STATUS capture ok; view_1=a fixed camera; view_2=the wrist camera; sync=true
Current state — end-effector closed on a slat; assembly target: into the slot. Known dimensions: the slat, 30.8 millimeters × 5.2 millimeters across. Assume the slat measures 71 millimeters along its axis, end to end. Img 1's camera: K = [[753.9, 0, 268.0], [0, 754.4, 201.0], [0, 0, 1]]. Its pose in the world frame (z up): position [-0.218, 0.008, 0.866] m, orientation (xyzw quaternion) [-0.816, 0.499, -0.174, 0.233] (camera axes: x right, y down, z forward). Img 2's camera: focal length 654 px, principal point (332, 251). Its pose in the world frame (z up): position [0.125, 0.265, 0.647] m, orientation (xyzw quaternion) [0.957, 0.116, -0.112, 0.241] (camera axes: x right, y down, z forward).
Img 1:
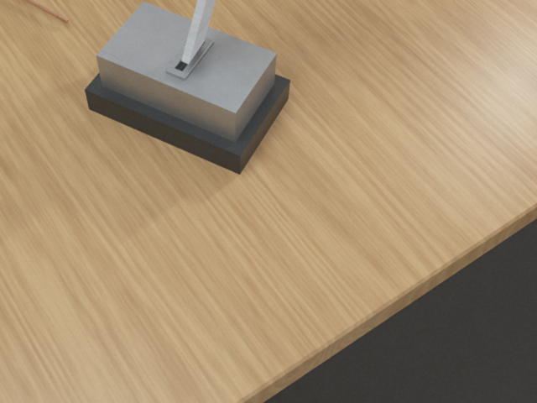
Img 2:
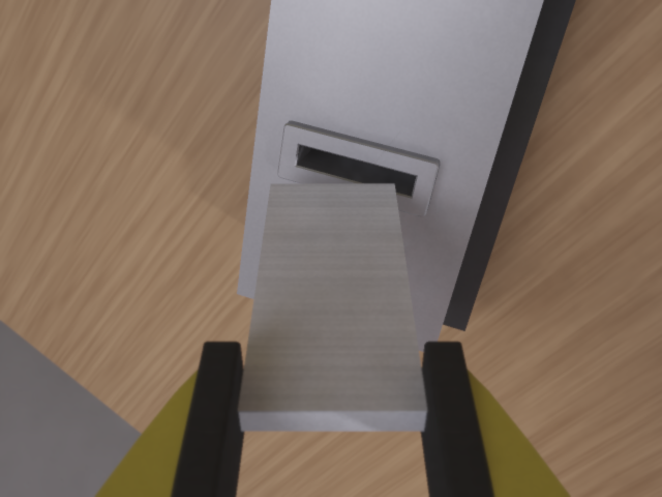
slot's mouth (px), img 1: (190, 54)
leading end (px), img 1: (192, 51)
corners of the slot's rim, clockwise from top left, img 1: (197, 38), (204, 41), (182, 70), (174, 67)
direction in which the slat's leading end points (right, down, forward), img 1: [-0.29, 0.69, 0.66]
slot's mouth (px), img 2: (354, 170)
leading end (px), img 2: (332, 192)
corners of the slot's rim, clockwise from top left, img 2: (298, 145), (416, 176), (410, 196), (295, 165)
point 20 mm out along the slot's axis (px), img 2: (333, 199)
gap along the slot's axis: 7.3 mm
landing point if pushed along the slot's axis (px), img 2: (340, 182)
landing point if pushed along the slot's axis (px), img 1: (193, 59)

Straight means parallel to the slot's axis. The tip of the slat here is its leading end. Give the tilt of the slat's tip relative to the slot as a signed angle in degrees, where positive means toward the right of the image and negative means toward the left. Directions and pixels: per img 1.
-15.3°

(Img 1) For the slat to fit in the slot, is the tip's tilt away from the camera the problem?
No

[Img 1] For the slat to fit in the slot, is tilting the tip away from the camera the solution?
Yes

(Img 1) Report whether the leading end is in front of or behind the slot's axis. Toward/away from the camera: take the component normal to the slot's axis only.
in front

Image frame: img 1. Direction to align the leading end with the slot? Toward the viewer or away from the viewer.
away

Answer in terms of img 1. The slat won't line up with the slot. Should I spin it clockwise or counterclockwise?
Spin it 8.7° clockwise.

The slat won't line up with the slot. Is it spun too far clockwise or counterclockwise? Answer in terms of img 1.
It's spun 8.7° too far counterclockwise.

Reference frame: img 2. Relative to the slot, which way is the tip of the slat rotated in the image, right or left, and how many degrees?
Left, 15.5 degrees

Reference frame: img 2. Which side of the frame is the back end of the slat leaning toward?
Right

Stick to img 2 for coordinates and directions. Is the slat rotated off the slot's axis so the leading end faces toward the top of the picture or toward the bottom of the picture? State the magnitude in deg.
up, 10.3°

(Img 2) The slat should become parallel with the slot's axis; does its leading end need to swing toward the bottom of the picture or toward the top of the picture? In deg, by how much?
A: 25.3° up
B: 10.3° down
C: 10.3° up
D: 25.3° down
B

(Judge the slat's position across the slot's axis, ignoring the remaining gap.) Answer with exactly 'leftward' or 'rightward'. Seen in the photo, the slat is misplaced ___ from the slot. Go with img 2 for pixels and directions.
leftward

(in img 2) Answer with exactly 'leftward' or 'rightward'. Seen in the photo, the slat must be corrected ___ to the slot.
rightward
